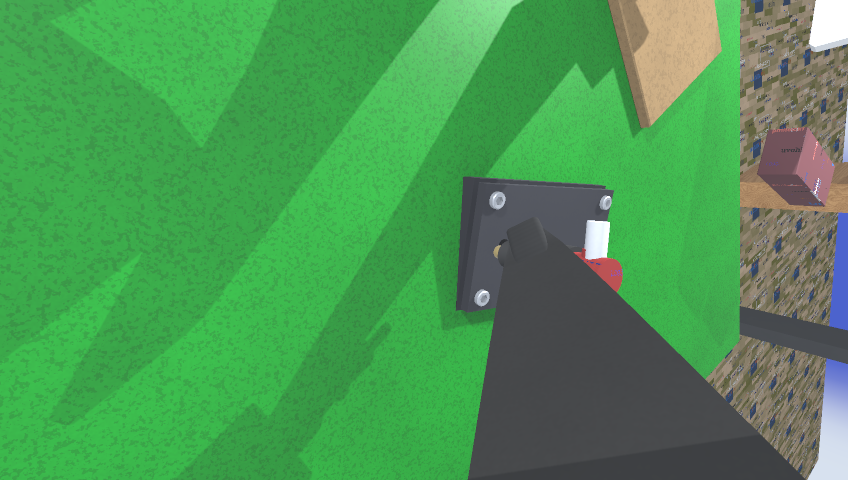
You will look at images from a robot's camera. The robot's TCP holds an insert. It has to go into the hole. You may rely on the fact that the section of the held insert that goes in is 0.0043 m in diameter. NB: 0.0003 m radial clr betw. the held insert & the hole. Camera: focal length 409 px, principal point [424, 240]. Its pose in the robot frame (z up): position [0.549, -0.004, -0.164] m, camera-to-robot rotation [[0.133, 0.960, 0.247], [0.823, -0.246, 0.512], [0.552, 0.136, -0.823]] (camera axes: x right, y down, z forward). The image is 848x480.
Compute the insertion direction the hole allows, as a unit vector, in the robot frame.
[-0.12, 0.03, -0.99]

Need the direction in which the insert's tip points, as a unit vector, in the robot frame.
[0.03, 0.09, -1.00]

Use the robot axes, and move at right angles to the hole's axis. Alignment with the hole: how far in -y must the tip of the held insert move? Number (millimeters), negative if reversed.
-13.5

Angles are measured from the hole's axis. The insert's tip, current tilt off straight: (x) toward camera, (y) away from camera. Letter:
y

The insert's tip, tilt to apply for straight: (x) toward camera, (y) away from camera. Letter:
x

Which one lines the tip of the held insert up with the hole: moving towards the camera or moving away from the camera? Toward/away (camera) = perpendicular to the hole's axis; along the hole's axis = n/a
Away

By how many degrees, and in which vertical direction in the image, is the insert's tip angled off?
6° down

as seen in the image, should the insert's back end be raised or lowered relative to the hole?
it should be lowered.
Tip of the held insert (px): [498, 251]
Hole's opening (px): [503, 245]
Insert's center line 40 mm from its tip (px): [602, 277]
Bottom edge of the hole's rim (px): [501, 251]
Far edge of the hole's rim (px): [507, 247]
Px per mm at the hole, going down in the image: 2.7
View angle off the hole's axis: 47°
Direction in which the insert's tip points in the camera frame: [-0.47, -0.13, 0.87]
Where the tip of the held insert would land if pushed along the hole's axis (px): [475, 242]
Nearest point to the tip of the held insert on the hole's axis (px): [527, 254]
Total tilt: 9°
